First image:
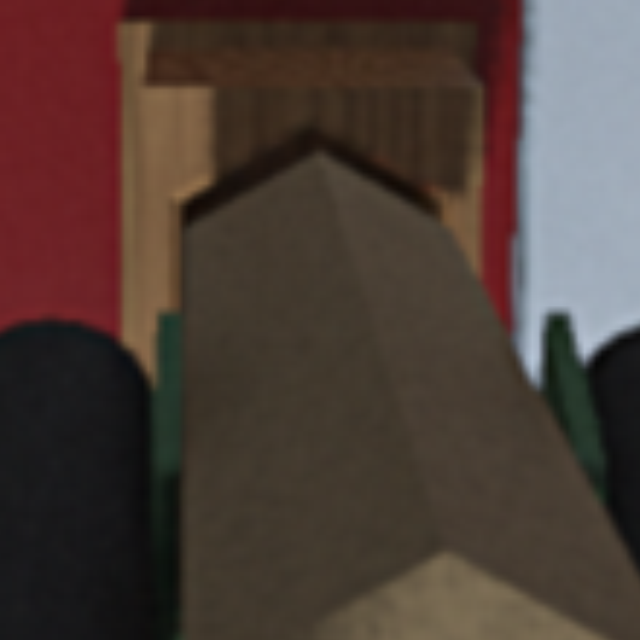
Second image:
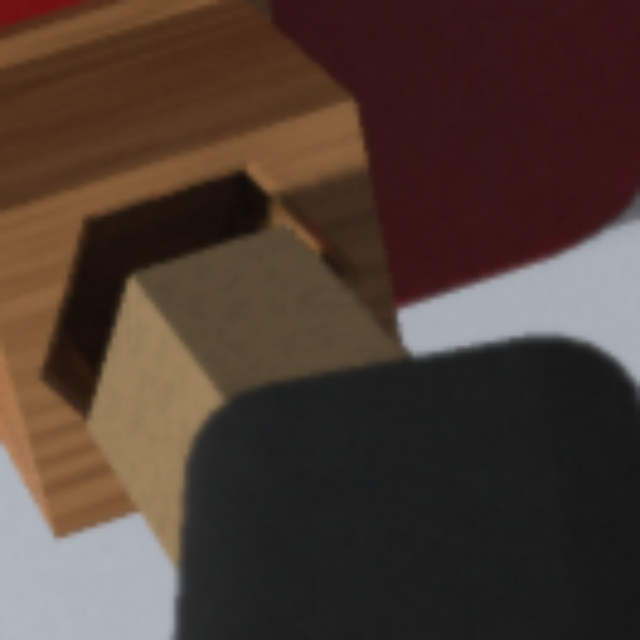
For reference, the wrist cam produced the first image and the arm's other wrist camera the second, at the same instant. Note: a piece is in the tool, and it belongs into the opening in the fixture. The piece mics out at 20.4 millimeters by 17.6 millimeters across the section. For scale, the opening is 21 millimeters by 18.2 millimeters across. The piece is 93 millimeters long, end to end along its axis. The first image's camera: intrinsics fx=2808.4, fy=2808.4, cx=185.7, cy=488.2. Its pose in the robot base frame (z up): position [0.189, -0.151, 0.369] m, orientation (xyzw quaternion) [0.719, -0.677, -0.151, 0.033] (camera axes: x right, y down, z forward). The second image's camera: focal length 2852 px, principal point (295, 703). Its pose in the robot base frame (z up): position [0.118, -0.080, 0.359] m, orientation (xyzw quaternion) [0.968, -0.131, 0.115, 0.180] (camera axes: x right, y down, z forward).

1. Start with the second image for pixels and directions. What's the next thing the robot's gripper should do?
It's lined up and straight, so guide it straight in.
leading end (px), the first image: (317, 305)
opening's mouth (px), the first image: (311, 278)
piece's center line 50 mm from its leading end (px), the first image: (363, 505)
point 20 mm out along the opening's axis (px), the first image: (325, 337)
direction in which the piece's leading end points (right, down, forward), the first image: [0.00, -0.26, 0.97]
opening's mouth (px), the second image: (202, 324)
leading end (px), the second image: (238, 375)
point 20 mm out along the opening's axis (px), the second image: (296, 445)
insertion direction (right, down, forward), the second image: [-0.31, -0.47, 0.83]
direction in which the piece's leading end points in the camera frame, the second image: [-0.31, -0.47, 0.83]
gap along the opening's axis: 8.7 mm
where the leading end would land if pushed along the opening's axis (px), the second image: (199, 325)
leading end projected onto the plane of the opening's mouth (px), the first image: (311, 281)
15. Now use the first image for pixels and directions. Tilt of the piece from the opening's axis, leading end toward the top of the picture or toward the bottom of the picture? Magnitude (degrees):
0°
